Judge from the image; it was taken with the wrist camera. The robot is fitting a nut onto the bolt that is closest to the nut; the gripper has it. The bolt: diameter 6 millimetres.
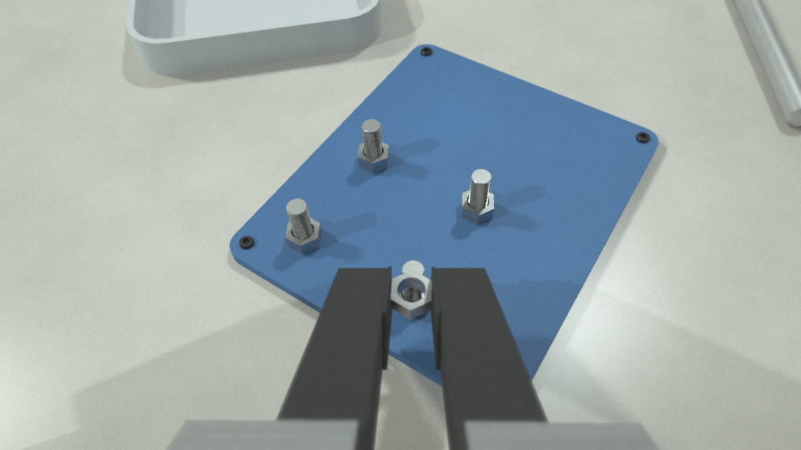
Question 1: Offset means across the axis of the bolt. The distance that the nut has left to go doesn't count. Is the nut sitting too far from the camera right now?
No
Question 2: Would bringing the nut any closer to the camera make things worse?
Yes
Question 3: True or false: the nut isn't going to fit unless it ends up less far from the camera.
False
